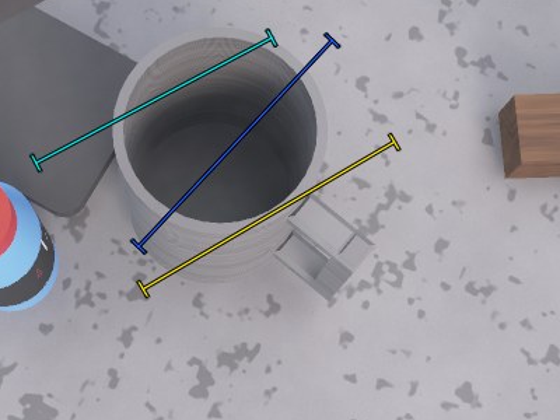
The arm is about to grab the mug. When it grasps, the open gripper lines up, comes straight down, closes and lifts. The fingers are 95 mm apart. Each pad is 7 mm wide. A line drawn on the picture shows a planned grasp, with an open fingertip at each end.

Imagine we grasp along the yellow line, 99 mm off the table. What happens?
It slips out as the fingers close.
